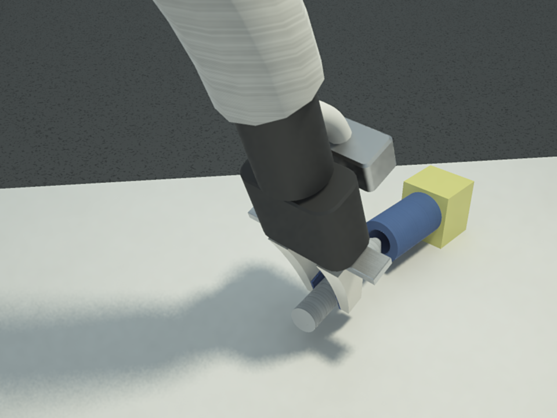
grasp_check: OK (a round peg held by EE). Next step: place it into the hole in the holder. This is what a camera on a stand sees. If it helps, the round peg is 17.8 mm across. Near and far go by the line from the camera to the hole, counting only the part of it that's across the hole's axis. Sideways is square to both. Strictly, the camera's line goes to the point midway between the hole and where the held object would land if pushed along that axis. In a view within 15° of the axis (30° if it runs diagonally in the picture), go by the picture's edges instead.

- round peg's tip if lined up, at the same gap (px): (375, 244)
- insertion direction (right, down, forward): [0.69, -0.37, 0.62]
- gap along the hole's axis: 2.7 mm
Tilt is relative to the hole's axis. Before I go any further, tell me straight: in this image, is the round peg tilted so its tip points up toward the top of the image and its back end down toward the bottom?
Yes
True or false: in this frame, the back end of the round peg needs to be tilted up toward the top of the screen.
True
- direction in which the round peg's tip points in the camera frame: [0.57, -0.46, 0.68]
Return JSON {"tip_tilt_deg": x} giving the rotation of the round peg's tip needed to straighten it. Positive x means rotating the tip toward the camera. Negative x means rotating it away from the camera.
{"tip_tilt_deg": 4}
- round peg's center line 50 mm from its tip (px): (341, 279)
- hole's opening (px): (378, 242)
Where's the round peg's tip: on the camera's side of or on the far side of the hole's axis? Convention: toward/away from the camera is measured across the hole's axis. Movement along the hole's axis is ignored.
camera's side
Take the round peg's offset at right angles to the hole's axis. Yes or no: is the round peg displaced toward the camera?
Yes
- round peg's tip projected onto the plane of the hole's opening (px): (378, 240)
